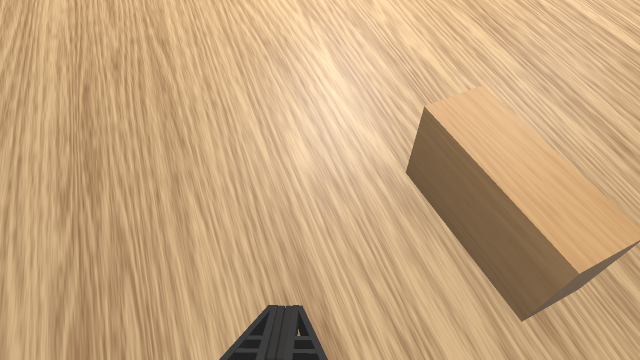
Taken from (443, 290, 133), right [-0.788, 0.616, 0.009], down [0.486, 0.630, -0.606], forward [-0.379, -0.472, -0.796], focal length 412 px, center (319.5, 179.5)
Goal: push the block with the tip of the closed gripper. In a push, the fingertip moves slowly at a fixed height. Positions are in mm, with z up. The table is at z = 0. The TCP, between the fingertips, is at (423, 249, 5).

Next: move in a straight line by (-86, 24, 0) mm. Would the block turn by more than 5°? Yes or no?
Yes
